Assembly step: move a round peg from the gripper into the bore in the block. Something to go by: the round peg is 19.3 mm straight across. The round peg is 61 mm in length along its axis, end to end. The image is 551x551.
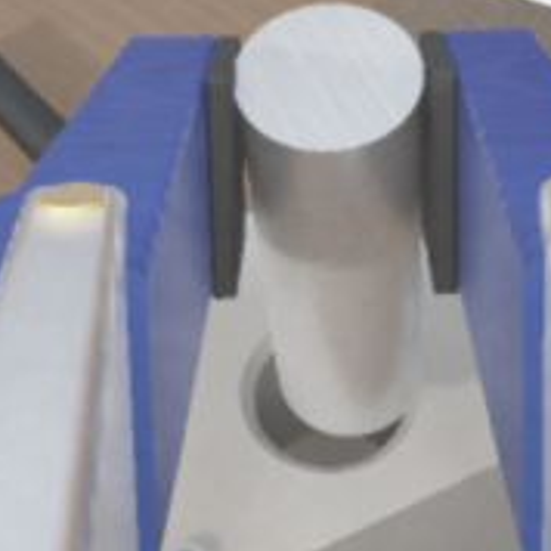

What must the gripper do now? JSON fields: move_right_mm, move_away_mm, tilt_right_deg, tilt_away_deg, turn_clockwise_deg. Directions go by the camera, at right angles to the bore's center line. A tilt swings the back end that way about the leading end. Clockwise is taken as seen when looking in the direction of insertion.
{"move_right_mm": -2.8, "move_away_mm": 2.6, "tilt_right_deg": 2, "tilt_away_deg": 5, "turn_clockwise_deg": 0}
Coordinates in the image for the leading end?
(350, 365)
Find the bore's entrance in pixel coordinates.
(329, 388)
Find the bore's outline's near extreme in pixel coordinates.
(330, 459)
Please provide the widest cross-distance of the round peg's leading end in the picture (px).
144 px
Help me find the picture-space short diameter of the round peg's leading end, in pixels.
133 px
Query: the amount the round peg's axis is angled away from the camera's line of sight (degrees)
28°
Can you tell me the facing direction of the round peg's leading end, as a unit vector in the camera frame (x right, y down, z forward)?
[0.04, 0.72, 0.70]
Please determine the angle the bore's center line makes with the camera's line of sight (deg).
32°
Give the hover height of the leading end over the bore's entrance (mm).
9.4 mm
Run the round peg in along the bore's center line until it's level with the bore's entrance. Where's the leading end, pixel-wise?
(350, 404)
